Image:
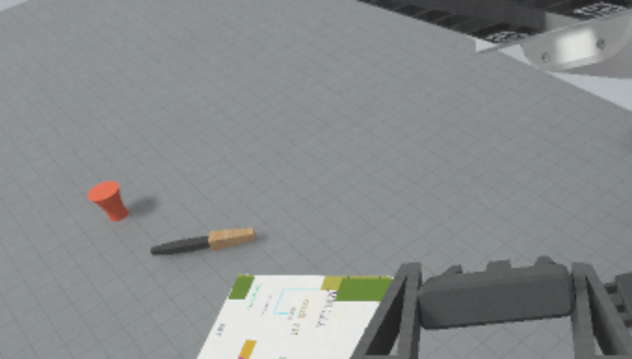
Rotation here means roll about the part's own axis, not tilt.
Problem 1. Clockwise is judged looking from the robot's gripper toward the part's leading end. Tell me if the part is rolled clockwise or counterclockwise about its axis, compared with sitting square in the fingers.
Counterclockwise
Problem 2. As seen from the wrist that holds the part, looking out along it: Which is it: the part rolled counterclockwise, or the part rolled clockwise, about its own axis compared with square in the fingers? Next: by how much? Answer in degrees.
6° counterclockwise
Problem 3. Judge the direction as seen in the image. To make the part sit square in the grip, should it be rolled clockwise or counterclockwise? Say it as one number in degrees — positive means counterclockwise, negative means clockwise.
-6
